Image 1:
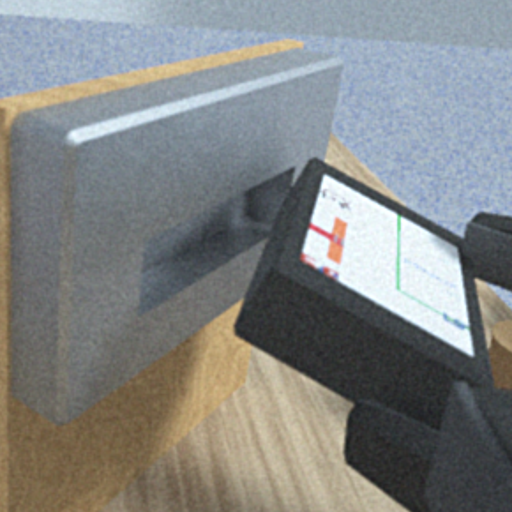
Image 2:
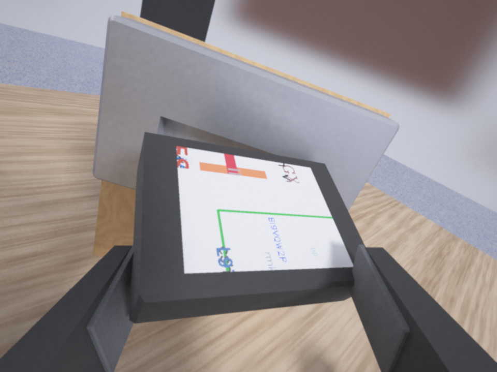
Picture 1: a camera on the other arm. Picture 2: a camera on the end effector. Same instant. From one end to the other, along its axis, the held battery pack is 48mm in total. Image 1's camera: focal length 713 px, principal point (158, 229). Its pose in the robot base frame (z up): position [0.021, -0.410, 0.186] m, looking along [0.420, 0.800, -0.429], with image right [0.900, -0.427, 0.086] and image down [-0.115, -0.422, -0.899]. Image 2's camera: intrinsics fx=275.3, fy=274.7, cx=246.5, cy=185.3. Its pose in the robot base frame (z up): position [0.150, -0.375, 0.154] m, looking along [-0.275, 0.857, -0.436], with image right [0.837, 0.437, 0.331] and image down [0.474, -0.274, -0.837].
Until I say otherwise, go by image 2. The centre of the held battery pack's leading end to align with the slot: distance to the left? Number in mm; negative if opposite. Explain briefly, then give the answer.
Leading end at (238, 164), slot at (236, 164)
Gap along the axis ≈ 13.7 mm
Pushed straight in, it lands at (239, 151)
Its miss has a component of 1.3 px to the right
Scale that way ≈ 2.43 px/mm
Offset = 1.3 / 2.43 = 0.5 mm
So: +0.5

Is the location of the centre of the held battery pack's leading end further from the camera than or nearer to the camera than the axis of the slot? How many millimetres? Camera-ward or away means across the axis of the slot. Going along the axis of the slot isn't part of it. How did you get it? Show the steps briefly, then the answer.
Image 2: leading end at (238, 164), slot at (236, 164)
Image 1: leading end at (276, 230), slot at (226, 232)
Let g be the gap along the axis, d the offset away from image 2's camera, and s the offset to the right in image 2
s ≈ 0.5 mm
In image 2 it looks 0.0 mm out along the axis: 0.39 g + 0.92 d - 0.01 s = 0.0
In image 1 it looks 10.8 mm out along the axis: 0.9 g + 0.29 d + 0.33 s = 10.8
Solving: g = 13.7 mm, d = -5.8 mm
So: 5.8 mm nearer

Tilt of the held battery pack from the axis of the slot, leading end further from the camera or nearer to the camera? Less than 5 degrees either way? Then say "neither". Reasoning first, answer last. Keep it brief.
Leading end at (238, 164)
30 mm back along its center line: (256, 239)
If it were straight, that would be at (234, 208)
The difference has a component of 35.6 px further from the camera
At about 2.9 px/mm, that's 35.6 / 2.9 = 12.3 mm
Its back end leans asin(12.3 / 30) = 24° that way, so its leading end points nearer to the camera
So: nearer

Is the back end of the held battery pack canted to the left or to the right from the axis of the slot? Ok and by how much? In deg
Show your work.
Leading end at (238, 164)
30 mm back along its center line: (256, 239)
If it were straight, that would be at (234, 208)
The difference has a component of 25.3 px to the right
At about 3.53 px/mm, that's 25.3 / 3.53 = 7.2 mm
Its back end leans asin(7.2 / 30) = 14° that way, so its leading end points to the left
So: 14 degrees right

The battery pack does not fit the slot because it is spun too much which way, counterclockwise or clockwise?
clockwise

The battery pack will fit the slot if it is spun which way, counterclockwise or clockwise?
counterclockwise

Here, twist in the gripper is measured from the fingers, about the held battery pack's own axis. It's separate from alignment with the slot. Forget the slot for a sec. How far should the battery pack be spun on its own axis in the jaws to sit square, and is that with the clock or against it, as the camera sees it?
24 degrees against the clock
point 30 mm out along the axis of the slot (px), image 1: (337, 275)
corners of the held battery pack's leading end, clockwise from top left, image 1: (308, 159), (269, 268), (233, 325), (281, 204)
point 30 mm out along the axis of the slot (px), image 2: (233, 201)
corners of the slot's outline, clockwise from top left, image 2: (160, 115), (321, 169), (302, 206), (151, 159)
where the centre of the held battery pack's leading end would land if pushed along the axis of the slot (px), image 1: (227, 212)
